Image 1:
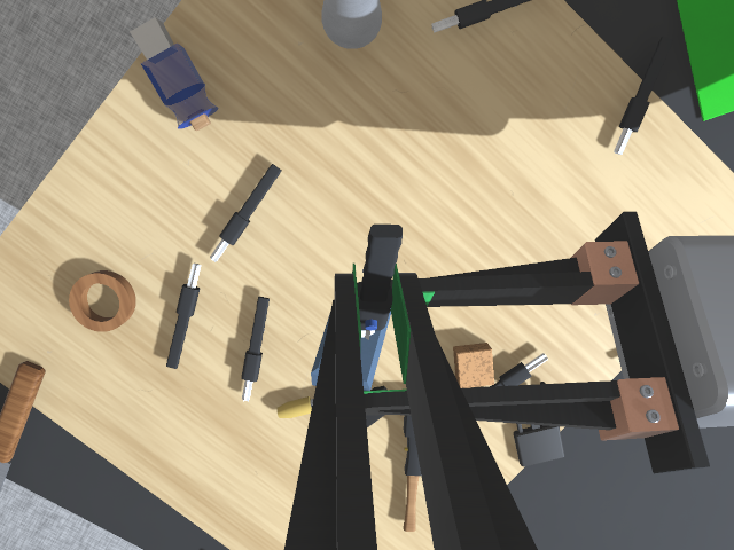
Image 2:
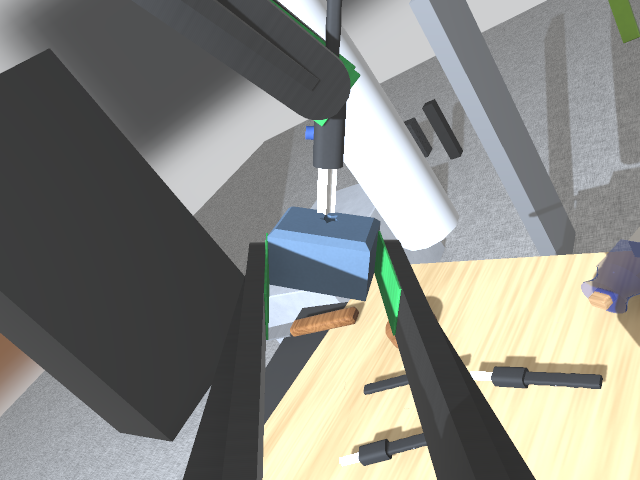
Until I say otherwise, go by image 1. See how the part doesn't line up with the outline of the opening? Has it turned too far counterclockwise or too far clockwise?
counterclockwise
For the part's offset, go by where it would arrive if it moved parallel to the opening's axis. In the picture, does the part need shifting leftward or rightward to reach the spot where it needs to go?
It needs shifting leftward.
